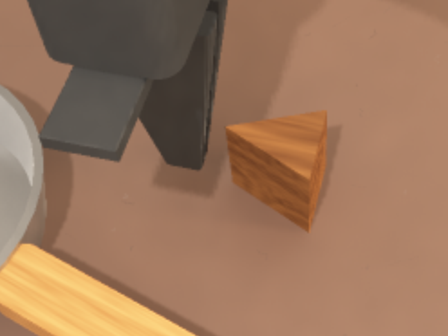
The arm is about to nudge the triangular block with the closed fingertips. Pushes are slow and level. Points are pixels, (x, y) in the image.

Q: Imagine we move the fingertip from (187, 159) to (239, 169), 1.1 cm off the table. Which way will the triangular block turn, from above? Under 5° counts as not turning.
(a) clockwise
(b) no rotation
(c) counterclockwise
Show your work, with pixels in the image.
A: In the image, it goes mostly right.
The center of mass is at (288, 167). Projected to the push's height, it's at (288, 178).
The push's line passes through the center of mass.
Pushing right, through the center of mass, slides it with almost no turn.
Answer: b
